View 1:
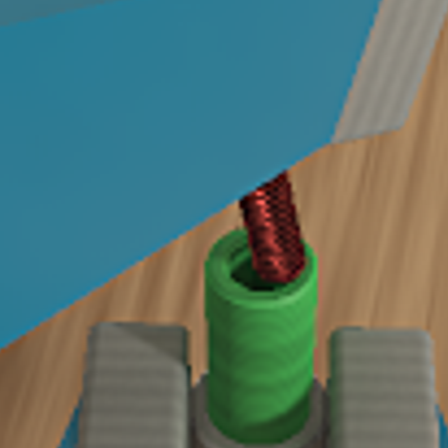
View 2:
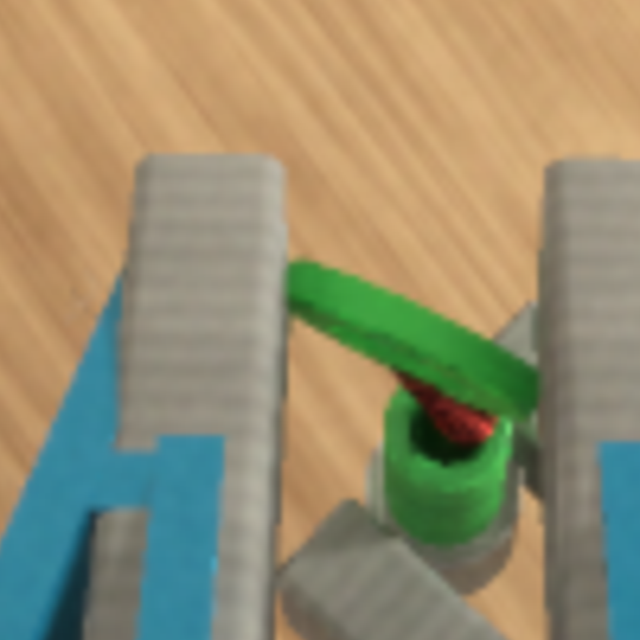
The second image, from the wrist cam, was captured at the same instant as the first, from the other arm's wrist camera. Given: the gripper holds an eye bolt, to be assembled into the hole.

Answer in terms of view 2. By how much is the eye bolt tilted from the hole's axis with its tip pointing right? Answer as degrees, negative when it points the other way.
8
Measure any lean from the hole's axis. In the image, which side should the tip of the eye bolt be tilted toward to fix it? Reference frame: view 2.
Left
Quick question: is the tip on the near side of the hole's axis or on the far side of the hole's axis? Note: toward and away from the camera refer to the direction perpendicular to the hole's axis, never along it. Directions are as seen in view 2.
far side
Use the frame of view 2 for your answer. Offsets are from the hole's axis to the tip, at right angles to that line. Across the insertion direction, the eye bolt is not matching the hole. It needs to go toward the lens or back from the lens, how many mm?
Toward the lens, 0.7 mm.
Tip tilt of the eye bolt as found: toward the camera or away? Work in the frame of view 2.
As found, the tip is tilted 7° away from the camera.
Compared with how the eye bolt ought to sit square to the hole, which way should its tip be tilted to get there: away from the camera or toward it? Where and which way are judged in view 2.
Toward it
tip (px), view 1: (281, 265)
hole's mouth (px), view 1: (261, 262)
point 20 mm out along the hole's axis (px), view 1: (266, 57)
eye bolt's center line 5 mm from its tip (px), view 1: (270, 216)
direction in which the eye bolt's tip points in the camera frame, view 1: [0.19, 0.76, 0.62]
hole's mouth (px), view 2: (446, 426)
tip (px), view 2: (469, 415)
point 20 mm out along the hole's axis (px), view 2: (451, 337)
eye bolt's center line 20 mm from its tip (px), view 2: (428, 364)
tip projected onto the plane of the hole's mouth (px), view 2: (469, 417)
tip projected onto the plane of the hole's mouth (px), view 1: (280, 269)
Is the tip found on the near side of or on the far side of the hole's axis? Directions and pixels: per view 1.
near side
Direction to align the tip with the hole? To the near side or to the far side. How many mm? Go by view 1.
far side, 0.7 mm
